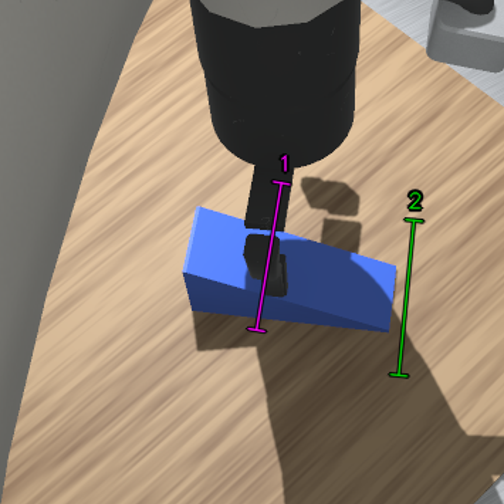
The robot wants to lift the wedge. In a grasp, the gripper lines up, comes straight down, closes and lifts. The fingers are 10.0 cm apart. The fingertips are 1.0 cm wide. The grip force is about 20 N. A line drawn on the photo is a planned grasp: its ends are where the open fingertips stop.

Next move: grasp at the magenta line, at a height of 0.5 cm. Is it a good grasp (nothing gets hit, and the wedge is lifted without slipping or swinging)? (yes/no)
yes
